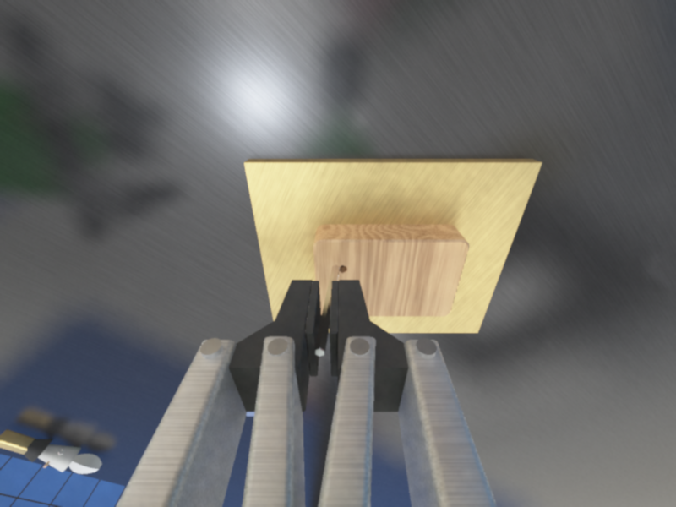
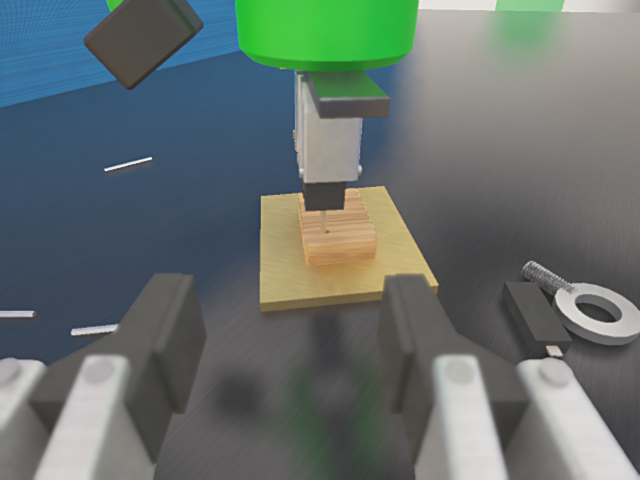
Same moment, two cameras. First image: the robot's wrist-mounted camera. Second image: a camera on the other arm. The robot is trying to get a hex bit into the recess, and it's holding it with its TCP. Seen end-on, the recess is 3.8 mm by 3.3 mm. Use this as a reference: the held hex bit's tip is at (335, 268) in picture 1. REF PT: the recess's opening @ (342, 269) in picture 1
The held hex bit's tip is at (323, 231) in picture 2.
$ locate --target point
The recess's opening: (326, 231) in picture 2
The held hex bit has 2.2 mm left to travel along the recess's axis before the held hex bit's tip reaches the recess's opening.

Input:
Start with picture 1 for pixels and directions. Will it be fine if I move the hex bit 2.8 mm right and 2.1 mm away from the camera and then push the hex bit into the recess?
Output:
Not yet. Tilt the hex bit's back end 5.0 degrees right, pivoting on its tip. Roll it 2.8 degrees counterclockwise, as seen from its back end. Then make that move, and guide it straight in.
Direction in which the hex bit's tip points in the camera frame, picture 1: [0.09, -0.51, 0.86]
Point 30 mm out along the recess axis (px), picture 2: (325, 184)
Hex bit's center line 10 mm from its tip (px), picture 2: (323, 217)
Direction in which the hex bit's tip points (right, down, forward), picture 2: [0.05, 0.77, 0.64]
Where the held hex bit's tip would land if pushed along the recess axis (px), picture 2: (323, 234)
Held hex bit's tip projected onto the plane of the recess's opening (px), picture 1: (336, 265)
